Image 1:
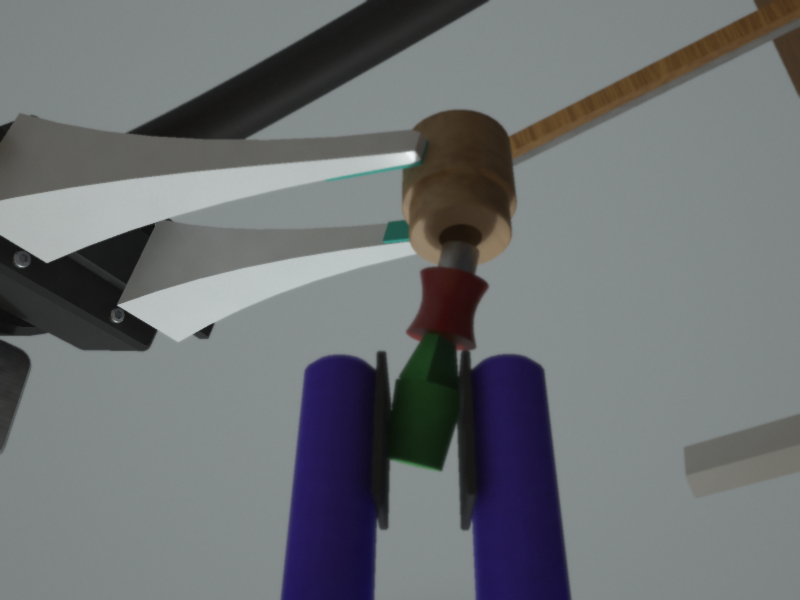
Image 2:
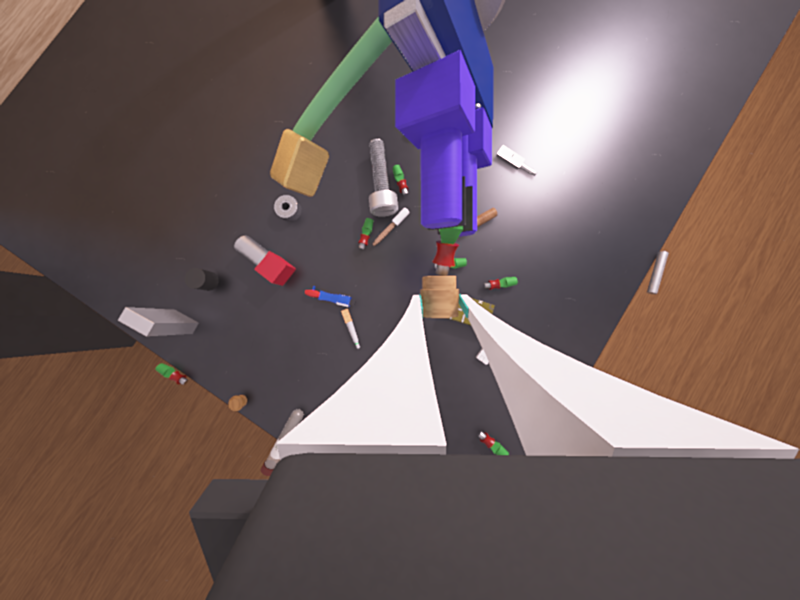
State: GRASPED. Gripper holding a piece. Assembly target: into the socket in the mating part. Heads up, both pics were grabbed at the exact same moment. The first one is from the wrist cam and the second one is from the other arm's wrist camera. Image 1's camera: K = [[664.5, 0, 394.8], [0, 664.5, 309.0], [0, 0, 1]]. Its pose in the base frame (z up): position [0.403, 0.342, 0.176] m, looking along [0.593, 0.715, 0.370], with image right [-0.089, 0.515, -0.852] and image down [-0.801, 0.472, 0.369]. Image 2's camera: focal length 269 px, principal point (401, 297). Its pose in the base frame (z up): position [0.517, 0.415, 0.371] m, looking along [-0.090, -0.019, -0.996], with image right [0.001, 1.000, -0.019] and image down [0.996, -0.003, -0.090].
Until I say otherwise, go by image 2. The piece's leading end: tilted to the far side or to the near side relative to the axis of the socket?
far side
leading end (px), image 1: (461, 248)
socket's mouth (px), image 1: (460, 238)
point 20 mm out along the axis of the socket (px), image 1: (464, 325)
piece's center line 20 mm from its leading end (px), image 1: (439, 345)
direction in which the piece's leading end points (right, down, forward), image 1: [0.23, -0.94, 0.26]
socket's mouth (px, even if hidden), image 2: (439, 276)
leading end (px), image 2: (441, 274)
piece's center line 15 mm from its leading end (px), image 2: (446, 249)
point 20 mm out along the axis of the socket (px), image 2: (439, 243)
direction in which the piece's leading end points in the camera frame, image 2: [-0.13, 0.92, 0.37]
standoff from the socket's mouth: 1.4 mm
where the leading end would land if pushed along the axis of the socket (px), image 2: (441, 276)
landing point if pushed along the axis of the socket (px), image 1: (461, 242)
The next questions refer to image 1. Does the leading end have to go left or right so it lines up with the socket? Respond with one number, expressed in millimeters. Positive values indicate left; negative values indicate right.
0.1
